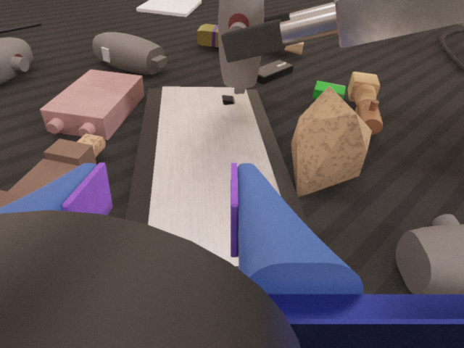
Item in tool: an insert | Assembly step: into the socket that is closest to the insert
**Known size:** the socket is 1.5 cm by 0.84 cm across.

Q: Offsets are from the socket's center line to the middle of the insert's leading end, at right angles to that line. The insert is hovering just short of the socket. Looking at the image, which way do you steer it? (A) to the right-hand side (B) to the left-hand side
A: B
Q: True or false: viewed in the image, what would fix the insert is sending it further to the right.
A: False
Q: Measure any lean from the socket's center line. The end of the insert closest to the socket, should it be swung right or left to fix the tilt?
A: It should be swung left.
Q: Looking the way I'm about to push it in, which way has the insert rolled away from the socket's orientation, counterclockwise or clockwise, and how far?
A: Clockwise, 13°.
